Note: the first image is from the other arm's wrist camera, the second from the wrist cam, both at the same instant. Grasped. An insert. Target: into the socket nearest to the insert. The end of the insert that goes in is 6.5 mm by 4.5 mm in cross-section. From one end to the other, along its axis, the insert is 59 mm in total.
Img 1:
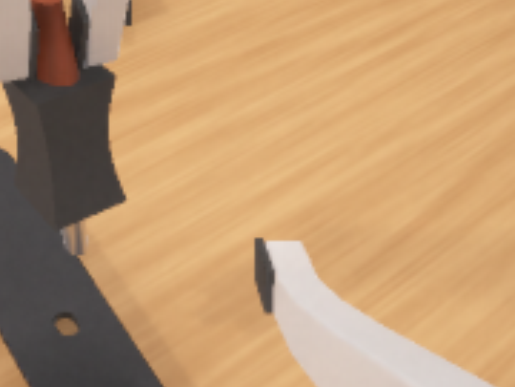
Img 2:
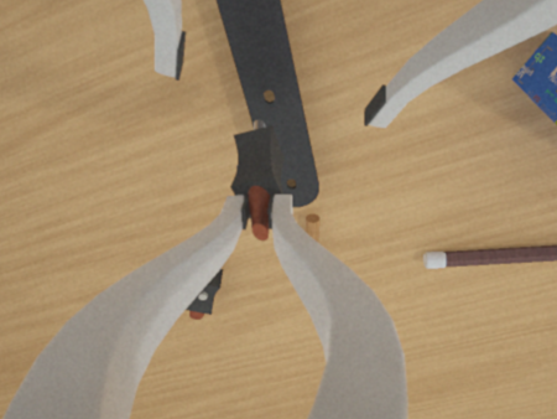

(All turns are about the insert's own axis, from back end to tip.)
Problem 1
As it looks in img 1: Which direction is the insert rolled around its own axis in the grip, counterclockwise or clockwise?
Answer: counterclockwise
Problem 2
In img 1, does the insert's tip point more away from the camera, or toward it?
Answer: away
